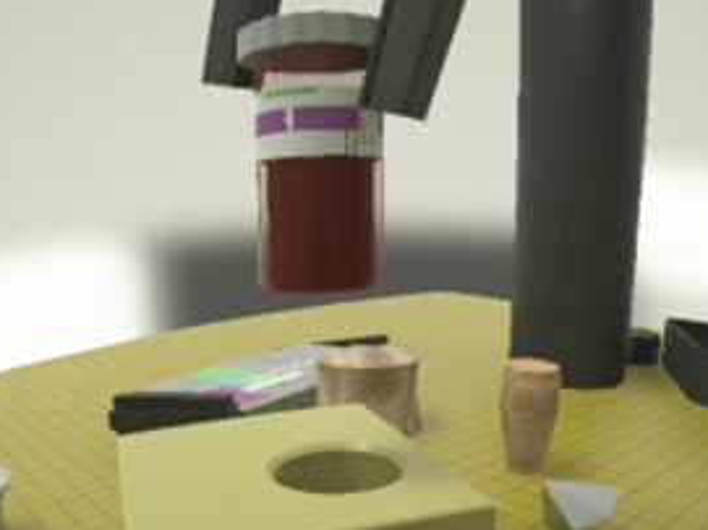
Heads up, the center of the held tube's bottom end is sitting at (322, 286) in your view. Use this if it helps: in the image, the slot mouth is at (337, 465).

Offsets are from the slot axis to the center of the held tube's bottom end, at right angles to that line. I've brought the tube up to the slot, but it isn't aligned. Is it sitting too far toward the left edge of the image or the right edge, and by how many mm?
The left edge, 2.3 mm
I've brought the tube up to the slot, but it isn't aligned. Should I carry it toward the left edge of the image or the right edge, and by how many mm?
The right edge, 2.3 mm
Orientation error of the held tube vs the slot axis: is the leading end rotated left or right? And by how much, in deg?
0°
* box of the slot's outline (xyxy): [273, 443, 402, 491]
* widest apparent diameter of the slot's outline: 129 px
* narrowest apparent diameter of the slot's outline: 47 px
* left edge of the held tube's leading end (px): (267, 289)
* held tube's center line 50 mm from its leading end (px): (318, 58)
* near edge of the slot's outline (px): (338, 491)
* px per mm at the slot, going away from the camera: 1.6
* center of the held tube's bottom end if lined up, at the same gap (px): (333, 286)
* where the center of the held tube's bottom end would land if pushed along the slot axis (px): (327, 466)
